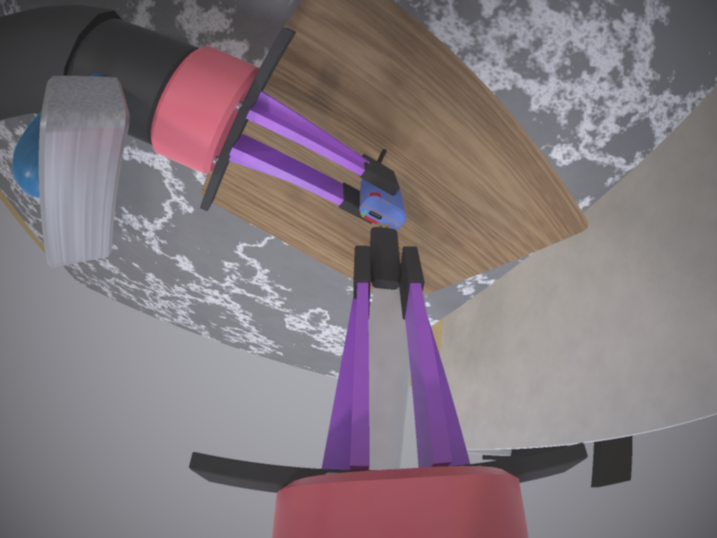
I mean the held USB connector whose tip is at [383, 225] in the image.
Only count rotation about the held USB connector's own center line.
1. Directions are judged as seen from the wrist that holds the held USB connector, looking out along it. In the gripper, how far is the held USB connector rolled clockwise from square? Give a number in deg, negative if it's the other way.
6.2

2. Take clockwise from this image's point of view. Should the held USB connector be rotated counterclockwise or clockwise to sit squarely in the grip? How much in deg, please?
Counterclockwise, 6.2°

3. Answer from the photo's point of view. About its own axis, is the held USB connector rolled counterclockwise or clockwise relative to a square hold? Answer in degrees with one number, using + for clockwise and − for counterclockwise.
6.2
